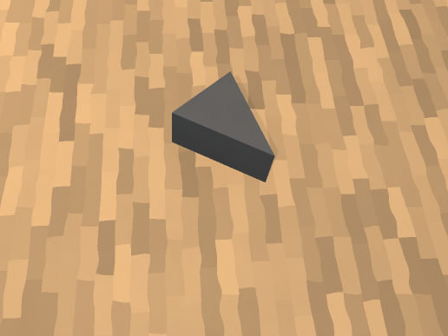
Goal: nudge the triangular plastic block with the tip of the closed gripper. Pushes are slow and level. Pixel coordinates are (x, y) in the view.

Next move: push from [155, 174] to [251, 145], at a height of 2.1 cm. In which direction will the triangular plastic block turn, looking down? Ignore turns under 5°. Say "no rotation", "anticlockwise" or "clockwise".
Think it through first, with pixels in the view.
In the view, it goes mostly right.
The center of mass is at [222, 127]. Projected to the push's height, it's at [224, 118].
The push's line passes below the center of mass.
Pushing right, below the center of mass, turns it counterclockwise.
Answer: anticlockwise
